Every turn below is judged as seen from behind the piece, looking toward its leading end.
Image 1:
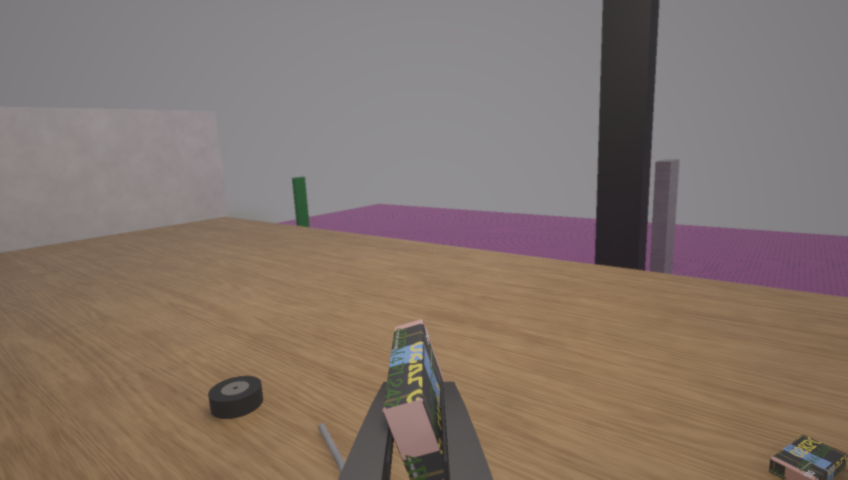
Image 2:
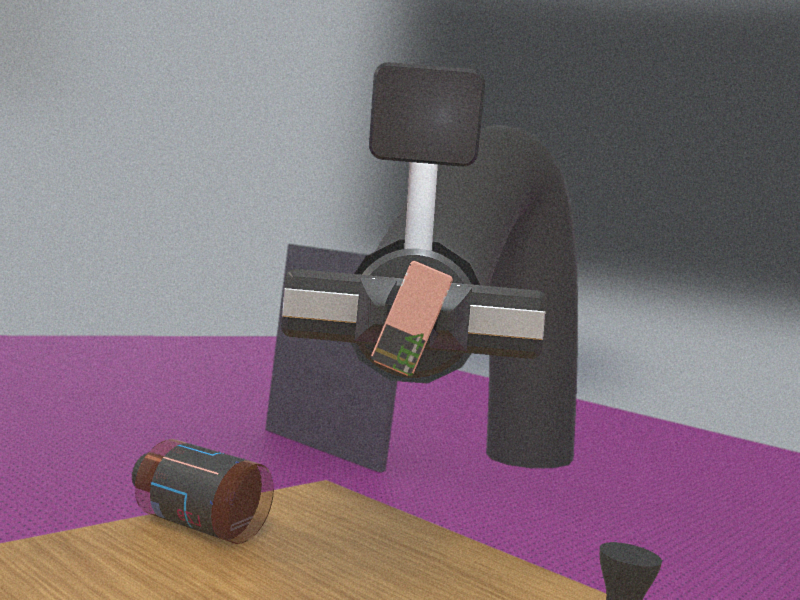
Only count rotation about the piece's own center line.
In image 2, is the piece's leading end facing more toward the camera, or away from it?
toward
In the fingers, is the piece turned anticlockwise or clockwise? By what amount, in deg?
anticlockwise, 18°
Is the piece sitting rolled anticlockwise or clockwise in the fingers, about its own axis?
anticlockwise
